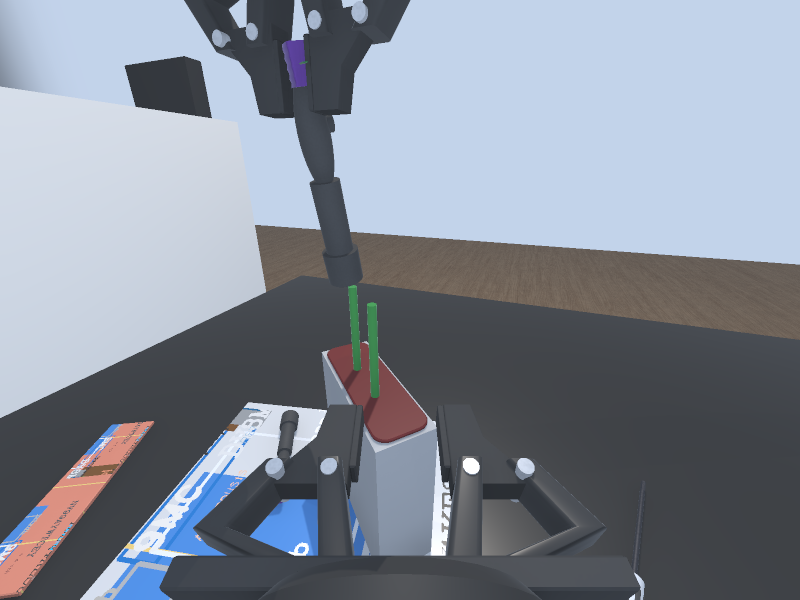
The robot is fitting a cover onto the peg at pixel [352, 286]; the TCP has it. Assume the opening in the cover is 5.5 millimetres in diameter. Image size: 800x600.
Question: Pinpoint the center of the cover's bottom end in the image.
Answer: (346, 278)

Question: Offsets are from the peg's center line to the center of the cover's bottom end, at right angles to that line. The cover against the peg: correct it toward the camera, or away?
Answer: away

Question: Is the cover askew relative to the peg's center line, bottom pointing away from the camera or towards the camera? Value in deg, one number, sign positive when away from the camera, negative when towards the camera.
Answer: 10

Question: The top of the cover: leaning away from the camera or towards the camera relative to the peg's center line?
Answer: towards

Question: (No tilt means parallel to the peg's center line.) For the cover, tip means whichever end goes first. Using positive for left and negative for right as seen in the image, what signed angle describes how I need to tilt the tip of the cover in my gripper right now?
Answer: 7°

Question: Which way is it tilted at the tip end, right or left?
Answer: right

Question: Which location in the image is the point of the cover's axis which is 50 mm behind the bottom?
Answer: (322, 169)

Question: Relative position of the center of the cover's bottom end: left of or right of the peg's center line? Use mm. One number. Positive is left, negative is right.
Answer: 2.9

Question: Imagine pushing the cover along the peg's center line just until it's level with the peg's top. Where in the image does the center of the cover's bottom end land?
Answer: (348, 313)

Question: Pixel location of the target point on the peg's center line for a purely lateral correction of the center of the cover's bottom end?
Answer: (350, 257)

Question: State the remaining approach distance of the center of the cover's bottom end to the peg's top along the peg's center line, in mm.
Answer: 18.5 mm
